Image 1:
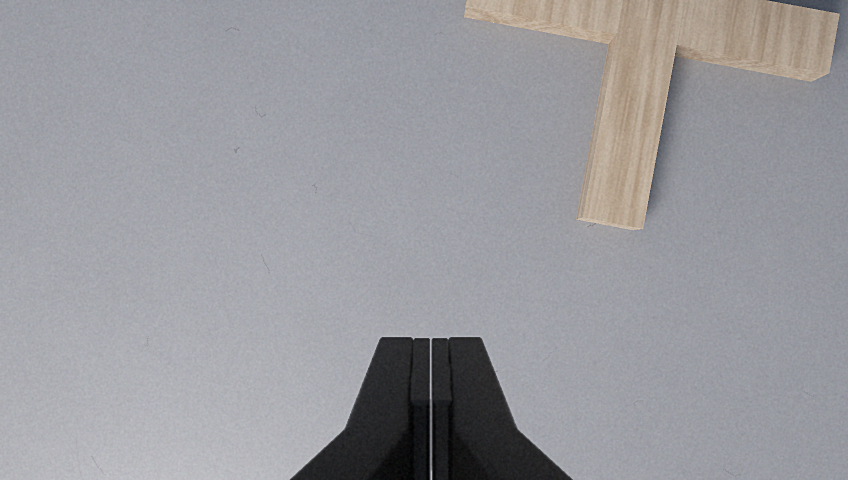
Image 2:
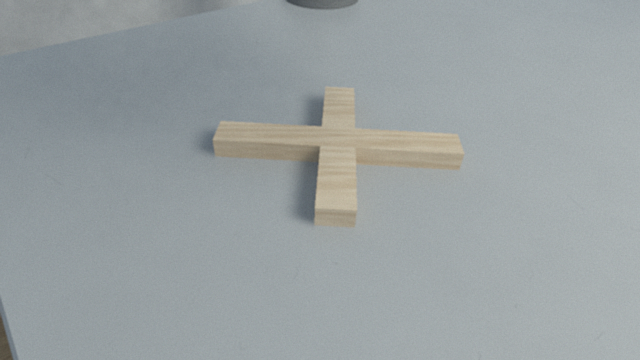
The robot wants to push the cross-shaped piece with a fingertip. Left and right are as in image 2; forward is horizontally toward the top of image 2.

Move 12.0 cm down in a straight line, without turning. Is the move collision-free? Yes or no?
Yes
